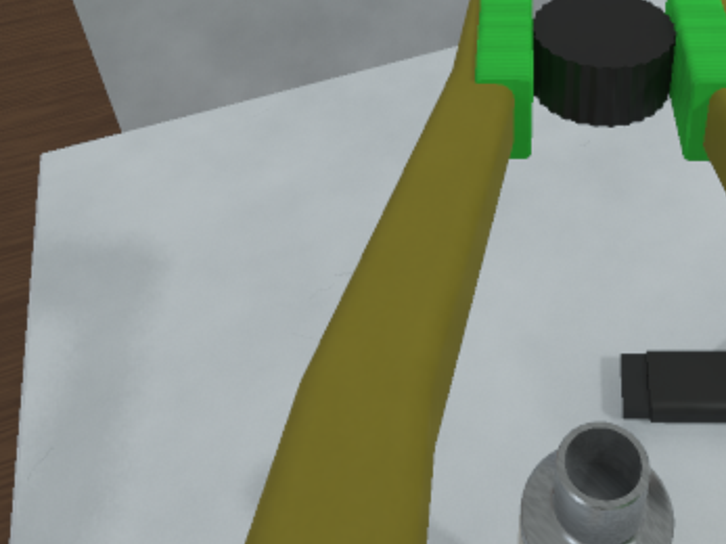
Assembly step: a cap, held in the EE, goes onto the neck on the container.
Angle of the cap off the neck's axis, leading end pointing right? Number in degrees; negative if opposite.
+1

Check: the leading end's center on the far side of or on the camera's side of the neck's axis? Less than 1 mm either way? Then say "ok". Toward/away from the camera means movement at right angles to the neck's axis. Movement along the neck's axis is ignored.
Far side

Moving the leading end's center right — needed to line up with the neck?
Yes

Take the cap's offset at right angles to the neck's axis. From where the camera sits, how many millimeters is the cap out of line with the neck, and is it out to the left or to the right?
8.3 mm, to the left
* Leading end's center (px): [599, 83]
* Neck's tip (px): [603, 462]
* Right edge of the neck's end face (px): [650, 470]
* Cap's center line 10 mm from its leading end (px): [603, 36]
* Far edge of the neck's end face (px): [606, 420]
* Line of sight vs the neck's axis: 34°
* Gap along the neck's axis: 85.9 mm
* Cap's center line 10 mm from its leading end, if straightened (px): [604, 36]
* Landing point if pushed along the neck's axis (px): [570, 398]
